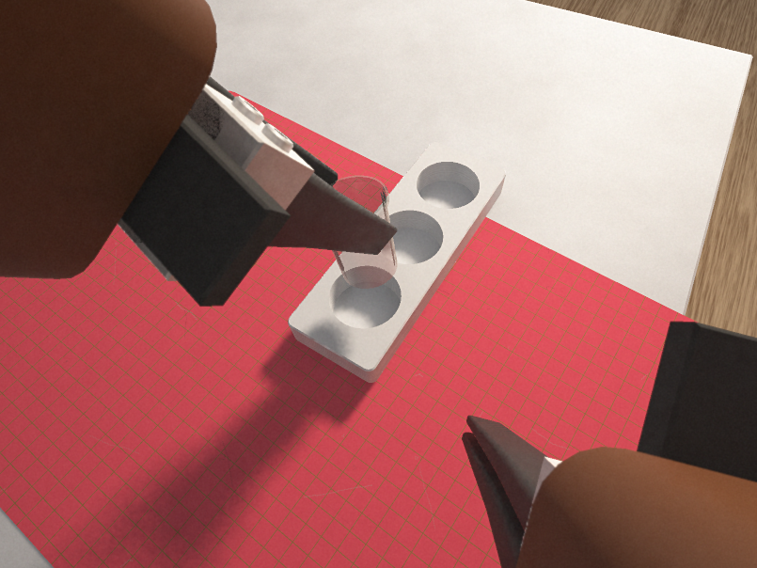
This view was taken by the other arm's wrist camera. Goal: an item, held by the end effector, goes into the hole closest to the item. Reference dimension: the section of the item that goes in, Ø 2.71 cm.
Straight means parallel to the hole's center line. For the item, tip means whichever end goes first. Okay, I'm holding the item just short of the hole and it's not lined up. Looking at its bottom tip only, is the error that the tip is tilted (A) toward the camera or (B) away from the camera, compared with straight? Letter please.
A
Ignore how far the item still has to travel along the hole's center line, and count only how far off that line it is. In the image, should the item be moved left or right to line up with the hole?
Left
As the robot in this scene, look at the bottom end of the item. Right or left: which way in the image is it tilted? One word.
right
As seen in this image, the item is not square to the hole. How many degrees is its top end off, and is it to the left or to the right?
6 degrees, to the left
